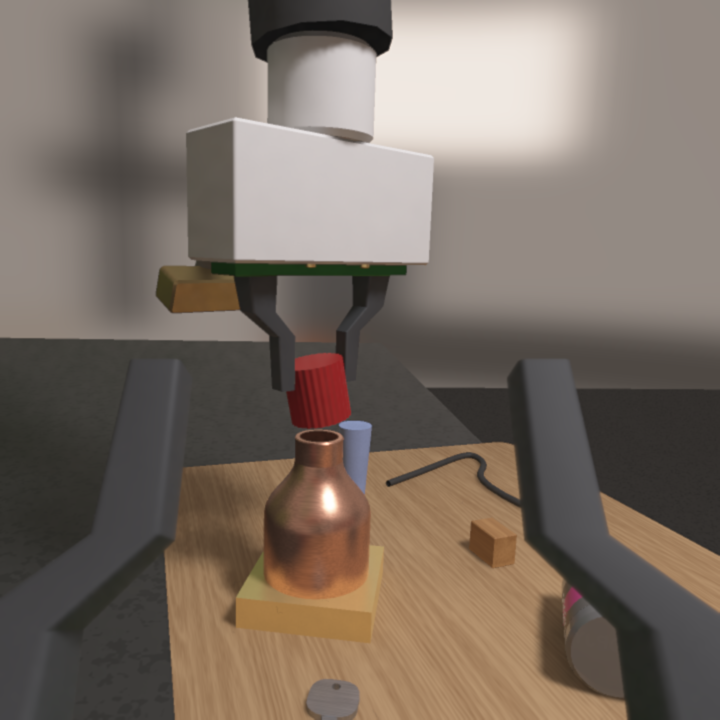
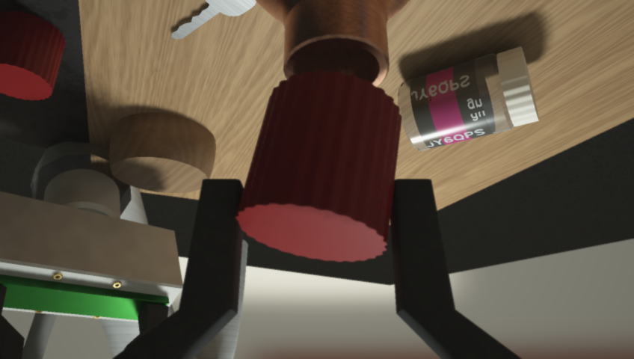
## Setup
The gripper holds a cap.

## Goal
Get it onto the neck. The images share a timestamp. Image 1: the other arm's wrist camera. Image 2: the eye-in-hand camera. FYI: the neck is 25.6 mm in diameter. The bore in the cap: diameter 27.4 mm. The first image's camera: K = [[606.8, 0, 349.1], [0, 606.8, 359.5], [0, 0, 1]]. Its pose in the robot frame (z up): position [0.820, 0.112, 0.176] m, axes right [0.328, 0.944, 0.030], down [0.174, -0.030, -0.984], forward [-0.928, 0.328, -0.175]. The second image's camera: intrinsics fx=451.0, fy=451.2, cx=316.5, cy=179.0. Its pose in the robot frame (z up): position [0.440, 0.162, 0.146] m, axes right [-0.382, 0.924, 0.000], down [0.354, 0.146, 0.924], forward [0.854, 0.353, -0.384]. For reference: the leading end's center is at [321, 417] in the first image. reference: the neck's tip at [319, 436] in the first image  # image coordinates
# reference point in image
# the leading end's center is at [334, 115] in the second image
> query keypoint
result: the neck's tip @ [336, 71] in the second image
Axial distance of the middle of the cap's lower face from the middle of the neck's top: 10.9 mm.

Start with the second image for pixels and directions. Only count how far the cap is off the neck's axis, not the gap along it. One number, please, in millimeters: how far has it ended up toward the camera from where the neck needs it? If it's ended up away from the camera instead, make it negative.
-2.0 mm
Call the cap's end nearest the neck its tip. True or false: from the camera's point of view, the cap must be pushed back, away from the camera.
False
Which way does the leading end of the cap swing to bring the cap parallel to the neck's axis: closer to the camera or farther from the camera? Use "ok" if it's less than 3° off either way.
closer
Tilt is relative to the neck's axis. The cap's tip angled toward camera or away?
away
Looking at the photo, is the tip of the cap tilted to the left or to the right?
To the right.
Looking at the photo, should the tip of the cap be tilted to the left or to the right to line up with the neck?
To the left.
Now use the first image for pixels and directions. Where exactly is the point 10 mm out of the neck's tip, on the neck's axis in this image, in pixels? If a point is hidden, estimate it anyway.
[319, 418]
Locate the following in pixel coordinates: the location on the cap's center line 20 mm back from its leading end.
[315, 381]
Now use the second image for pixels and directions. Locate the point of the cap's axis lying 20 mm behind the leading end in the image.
[319, 190]
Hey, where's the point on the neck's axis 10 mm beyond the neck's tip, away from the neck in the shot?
[336, 107]
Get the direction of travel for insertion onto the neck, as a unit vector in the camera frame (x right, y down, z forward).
[0.00, -0.92, 0.38]
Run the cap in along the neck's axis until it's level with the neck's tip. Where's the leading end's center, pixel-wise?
[333, 77]
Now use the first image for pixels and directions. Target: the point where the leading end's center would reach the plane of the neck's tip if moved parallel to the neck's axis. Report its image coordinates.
[320, 437]
